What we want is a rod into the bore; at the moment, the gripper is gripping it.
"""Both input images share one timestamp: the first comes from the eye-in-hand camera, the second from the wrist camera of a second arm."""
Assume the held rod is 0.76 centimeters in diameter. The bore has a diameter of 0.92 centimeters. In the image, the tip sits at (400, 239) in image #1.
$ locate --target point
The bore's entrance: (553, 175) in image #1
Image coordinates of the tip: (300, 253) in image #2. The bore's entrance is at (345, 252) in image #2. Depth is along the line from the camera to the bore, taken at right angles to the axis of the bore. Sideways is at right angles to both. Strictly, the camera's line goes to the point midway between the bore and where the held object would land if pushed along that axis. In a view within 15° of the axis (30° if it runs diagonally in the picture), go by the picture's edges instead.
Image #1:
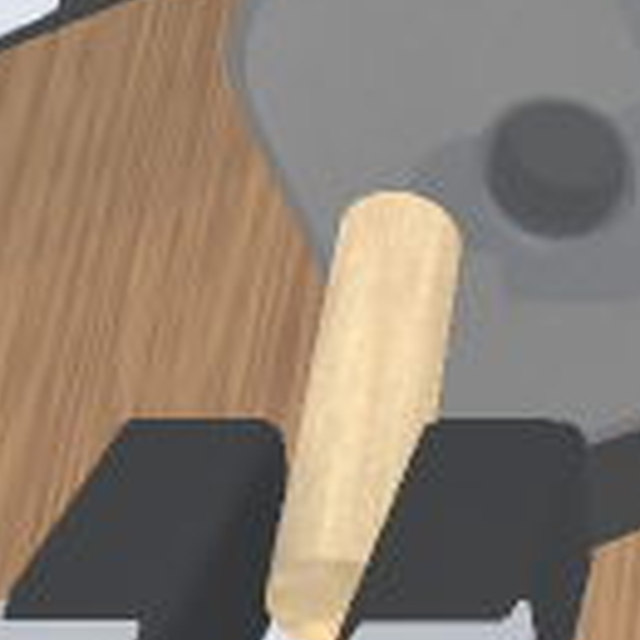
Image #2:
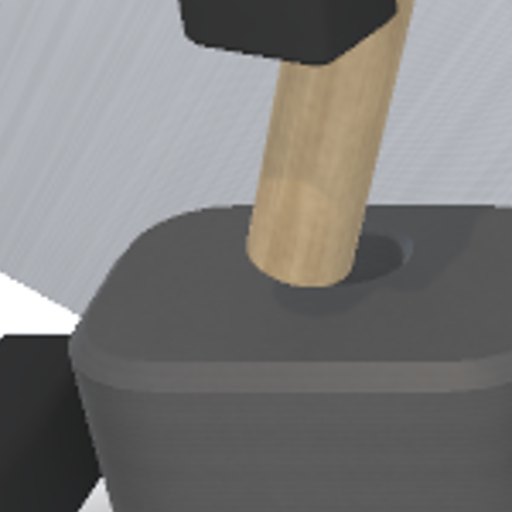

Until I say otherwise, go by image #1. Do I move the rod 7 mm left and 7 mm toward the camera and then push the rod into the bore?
No. That move goes the wrong way. Swing the rod's tail end 10.0° left and 17.3° toward the camera, pivoting on its tip. Shift the rod 7 mm right and 7 mm toward the camera. Then push it straight in.
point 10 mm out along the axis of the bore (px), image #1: (535, 225)
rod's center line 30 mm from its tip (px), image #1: (339, 587)
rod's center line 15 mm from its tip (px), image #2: (337, 78)
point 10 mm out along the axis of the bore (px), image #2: (327, 136)
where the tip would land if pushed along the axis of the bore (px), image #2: (310, 314)
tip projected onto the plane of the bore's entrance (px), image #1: (413, 213)
